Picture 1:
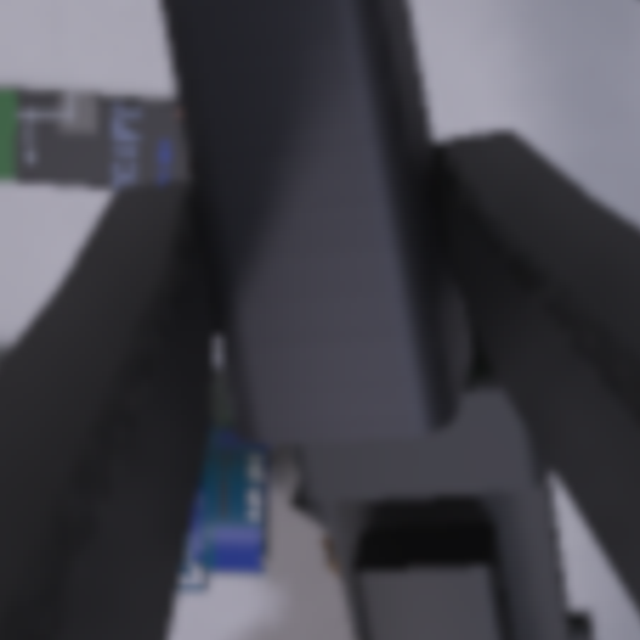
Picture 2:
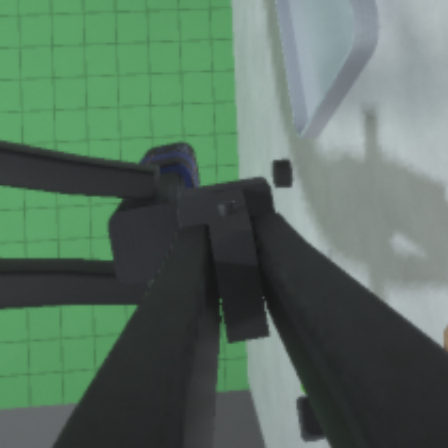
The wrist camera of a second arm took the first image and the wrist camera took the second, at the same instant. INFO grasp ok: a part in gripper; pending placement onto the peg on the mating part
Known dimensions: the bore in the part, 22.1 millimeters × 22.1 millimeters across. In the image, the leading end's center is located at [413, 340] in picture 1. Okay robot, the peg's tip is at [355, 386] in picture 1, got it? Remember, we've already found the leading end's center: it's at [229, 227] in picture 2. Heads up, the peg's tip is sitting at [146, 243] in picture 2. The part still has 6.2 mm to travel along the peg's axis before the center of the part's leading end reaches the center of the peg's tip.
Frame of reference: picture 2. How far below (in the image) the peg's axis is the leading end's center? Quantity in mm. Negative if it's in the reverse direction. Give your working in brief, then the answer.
Leading end at [229, 227], peg at [146, 243]
Gap along the axis ≈ 6.2 mm
Pushed straight on, it lands at [228, 222]
Its miss has a component of 21.1 px toward the top of the picture
Scale that way ≈ 3.51 px/mm
Offset = 21.1 / 3.51 = 6.0 mm
Final answer: -6.0
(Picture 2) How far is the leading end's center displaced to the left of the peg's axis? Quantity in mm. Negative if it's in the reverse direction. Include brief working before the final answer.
Leading end at [229, 227], peg at [146, 243]
Gap along the axis ≈ 6.2 mm
Pushed straight on, it lands at [228, 222]
Its miss has a component of 81.5 px to the right
Scale that way ≈ 3.43 px/mm
Offset = 81.5 / 3.43 = 23.8 mm
Final answer: -23.8
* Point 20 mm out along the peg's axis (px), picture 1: [392, 596]
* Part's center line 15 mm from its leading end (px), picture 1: [437, 476]
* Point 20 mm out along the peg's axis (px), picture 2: [139, 264]
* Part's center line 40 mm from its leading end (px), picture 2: [237, 274]
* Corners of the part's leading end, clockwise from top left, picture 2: [177, 189], [265, 175], [281, 266], [191, 281]
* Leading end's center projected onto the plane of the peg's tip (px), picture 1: [404, 284]
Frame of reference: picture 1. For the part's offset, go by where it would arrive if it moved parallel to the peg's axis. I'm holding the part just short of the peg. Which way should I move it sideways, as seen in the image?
Left.
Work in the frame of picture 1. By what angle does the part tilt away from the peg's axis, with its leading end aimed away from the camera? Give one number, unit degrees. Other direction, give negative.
0
